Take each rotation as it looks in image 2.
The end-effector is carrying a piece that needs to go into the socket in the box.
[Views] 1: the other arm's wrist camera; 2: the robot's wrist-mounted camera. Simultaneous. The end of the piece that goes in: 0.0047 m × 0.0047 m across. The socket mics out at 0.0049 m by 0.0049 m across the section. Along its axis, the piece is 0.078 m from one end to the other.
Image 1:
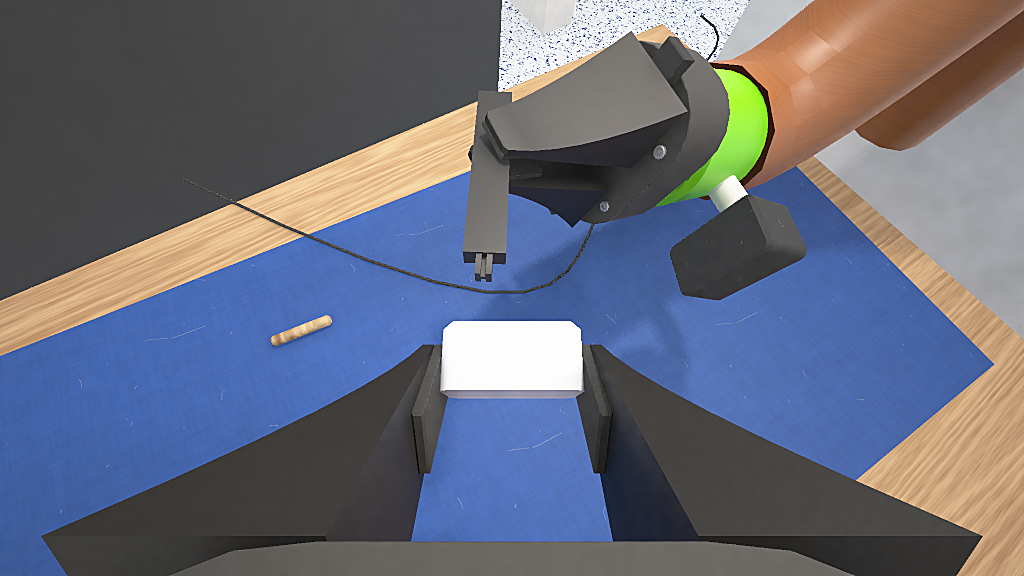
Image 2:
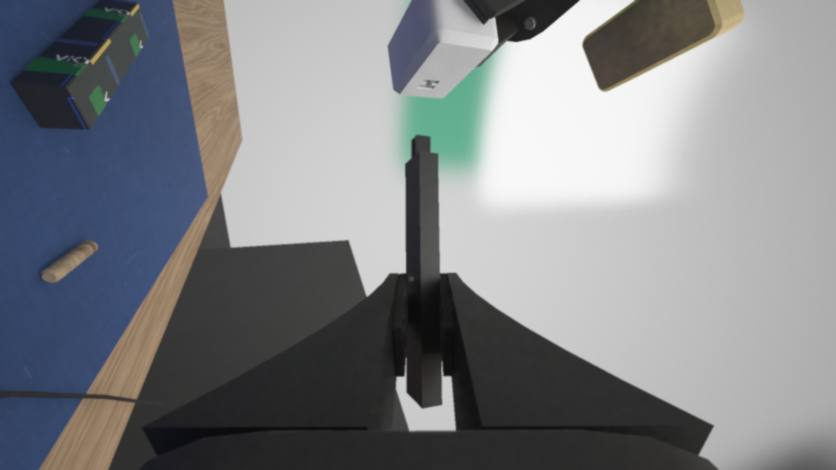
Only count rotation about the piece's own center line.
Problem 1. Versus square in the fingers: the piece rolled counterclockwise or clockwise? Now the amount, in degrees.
23° clockwise
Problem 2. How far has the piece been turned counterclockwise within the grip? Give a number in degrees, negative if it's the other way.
-23
